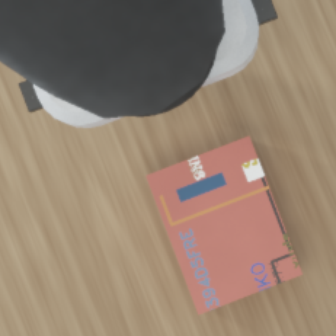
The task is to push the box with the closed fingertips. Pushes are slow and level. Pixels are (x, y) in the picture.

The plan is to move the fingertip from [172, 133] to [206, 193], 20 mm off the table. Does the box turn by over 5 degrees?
No.
